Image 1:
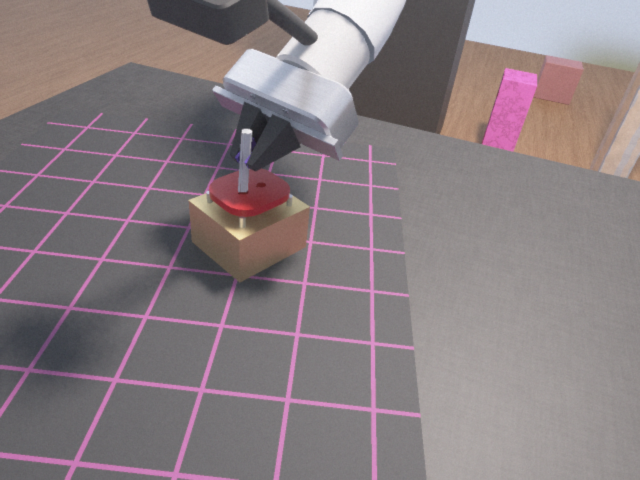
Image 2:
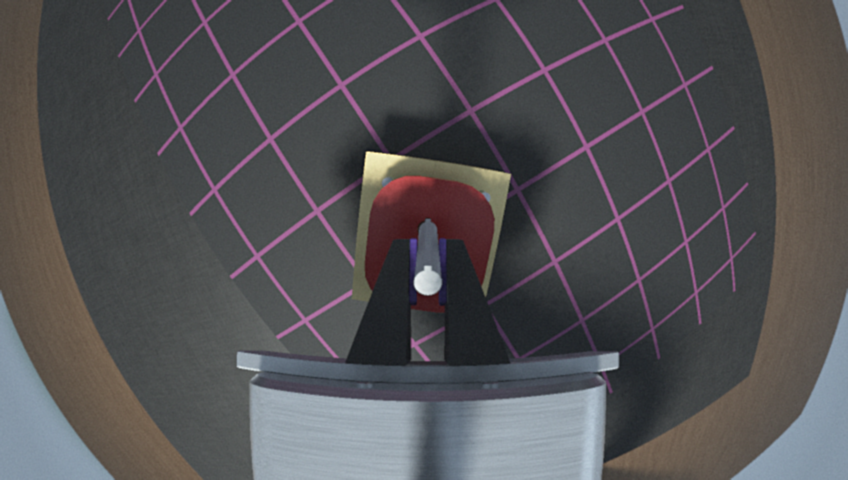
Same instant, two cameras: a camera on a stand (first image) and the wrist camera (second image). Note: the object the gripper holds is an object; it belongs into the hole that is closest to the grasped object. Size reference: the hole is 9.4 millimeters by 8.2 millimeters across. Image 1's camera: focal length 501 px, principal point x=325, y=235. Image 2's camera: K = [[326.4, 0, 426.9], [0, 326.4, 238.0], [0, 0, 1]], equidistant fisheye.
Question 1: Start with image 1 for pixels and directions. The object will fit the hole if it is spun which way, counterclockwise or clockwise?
clockwise
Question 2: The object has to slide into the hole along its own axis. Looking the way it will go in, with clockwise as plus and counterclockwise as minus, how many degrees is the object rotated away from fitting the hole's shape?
-9°
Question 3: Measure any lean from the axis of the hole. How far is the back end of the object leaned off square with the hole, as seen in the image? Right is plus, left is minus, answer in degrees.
3°
